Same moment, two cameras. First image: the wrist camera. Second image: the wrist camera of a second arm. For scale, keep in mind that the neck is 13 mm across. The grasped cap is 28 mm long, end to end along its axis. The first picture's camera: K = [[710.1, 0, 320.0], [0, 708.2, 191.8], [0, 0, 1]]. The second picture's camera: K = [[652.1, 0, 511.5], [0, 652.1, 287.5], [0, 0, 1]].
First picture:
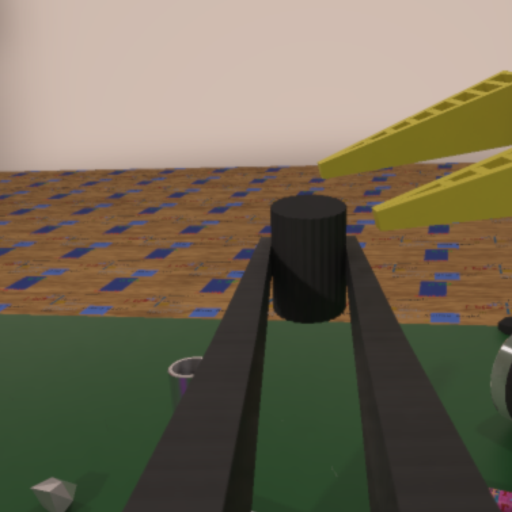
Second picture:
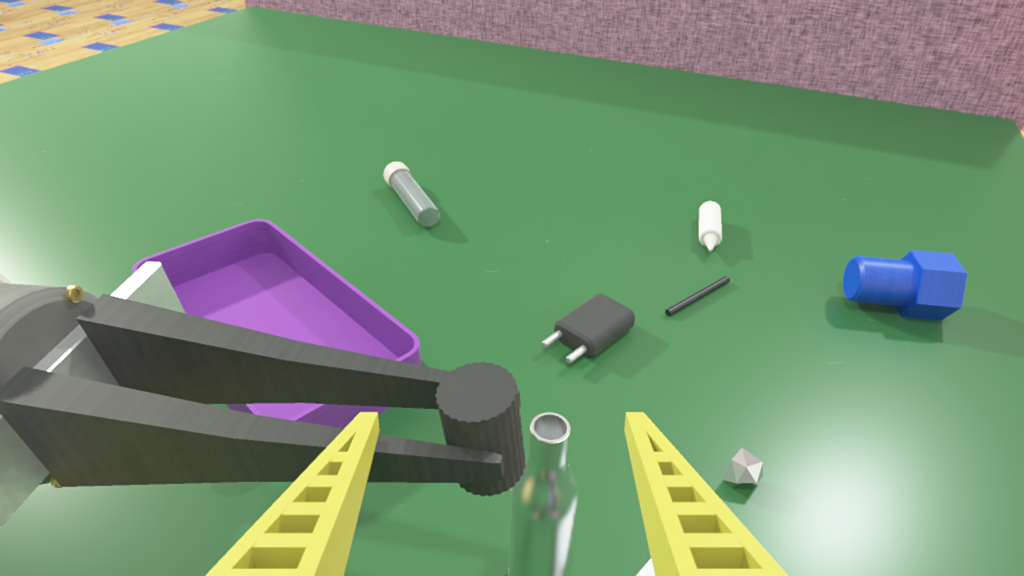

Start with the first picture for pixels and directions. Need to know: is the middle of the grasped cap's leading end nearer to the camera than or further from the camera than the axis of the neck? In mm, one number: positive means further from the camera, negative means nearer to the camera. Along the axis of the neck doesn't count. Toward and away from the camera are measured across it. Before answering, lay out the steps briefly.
The first picture: lower end at (309, 306), neck at (190, 366)
The second picture: lower end at (488, 464), neck at (550, 426)
Let g be the gap along the axis, d the offset away from the first picture's camera, and s the offset to the right in the first picture
s ≈ 33.3 mm
In the first picture it looks 11.0 mm out along the axis: 0.91 g + 0.42 d - 0.04 s = 11.0
In the second picture it looks -15.0 mm across the axis (right is positive): 1.0 d + 0.03 s = -15.0
Solving: g = 20.9 mm, d = -16.0 mm
=> -16.0
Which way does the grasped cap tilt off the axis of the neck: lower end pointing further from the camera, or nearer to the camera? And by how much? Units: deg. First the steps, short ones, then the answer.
If it were straight, the grasped cap would be seen about 69° from end-on
It's seen about 63° from end-on
Its tail end leans 69 - 63 = 6° nearer to the camera, so its lower end points further from the camera
=> Further, 6 degrees
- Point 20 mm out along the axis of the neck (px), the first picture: (184, 300)
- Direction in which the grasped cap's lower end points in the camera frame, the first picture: [0.00, 0.95, 0.31]
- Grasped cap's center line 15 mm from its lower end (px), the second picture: (482, 426)
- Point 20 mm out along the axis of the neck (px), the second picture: (554, 381)
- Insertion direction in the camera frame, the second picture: [-0.02, 0.81, 0.59]
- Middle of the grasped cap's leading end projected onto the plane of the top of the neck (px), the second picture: (488, 512)
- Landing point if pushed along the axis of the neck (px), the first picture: (313, 379)
